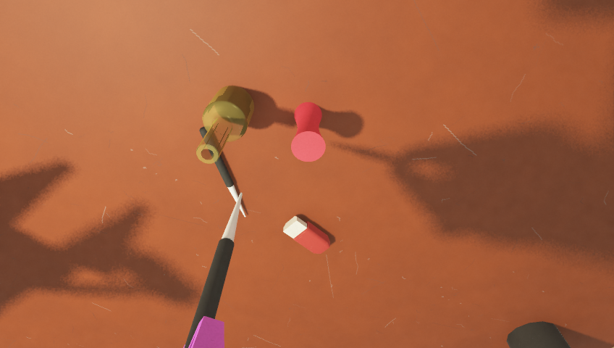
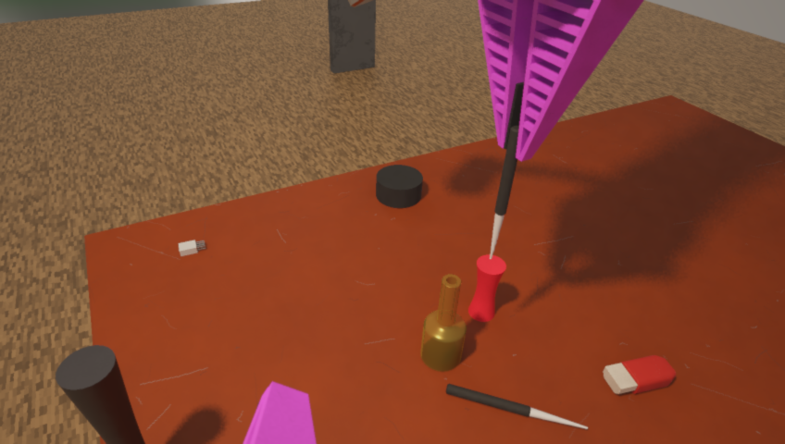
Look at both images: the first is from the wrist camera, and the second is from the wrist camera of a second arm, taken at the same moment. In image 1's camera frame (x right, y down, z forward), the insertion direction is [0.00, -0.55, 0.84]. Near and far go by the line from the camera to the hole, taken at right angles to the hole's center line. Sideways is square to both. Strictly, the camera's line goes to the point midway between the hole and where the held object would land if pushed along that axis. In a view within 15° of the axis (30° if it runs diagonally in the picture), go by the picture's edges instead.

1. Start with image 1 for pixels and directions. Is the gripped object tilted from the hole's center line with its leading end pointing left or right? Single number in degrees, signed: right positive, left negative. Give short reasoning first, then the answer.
Leading end at (241, 193)
50 mm back along its center line: (219, 266)
If it were straight, that would be at (219, 266)
The difference has a component of 0.0 px right
At about 2.45 px/mm, that's 0.0 / 2.45 = 0.0 mm
Its rear end leans asin(0.0 / 50) = 0° that way
Answer: 0
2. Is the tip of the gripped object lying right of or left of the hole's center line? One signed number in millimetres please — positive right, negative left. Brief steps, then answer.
Leading end at (241, 193), hole at (207, 154)
Gap along the axis ≈ 13.2 mm
Pushed straight in, it lands at (245, 179)
Its miss has a component of 44.6 px right
Scale that way ≈ 1.82 px/mm
Offset = 44.6 / 1.82 = 24.5 mm
Answer: 24.5
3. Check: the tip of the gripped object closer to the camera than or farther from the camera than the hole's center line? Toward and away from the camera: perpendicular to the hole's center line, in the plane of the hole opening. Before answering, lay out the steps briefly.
Image 1: leading end at (241, 193), hole at (207, 154)
Image 2: leading end at (490, 258), hole at (451, 280)
Let g be the gap along the axis, d the offset away from image 1's camera, and s the offset to the right in image 1
s ≈ 24.6 mm
In image 1 it looks 10.6 mm out along the axis: 0.56 g + 0.82 d - 0.1 s = 10.6
In image 2 it looks 17.8 mm out along the axis: 0.73 g - 0.5 d + 0.47 s = 17.8
Solving: g = 13.3 mm, d = 6.9 mm
Answer: Farther
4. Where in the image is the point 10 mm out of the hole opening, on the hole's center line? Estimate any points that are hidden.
(202, 163)
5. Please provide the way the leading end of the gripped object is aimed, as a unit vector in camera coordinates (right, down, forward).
[0.00, -0.55, 0.84]
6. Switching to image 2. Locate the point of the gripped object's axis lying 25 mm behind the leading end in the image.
(497, 228)
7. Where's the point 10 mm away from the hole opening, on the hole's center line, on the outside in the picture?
(453, 269)
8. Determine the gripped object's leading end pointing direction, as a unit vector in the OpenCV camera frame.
[-0.04, 0.79, 0.61]
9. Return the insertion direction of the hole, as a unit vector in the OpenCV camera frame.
[-0.04, 0.79, 0.61]
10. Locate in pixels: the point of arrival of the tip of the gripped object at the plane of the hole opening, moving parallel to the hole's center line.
(487, 273)
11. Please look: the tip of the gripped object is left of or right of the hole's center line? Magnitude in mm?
21.9 mm right
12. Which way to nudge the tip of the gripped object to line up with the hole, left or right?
Left
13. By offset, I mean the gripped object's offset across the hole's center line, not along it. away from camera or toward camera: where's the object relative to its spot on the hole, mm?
away from camera, 13.0 mm
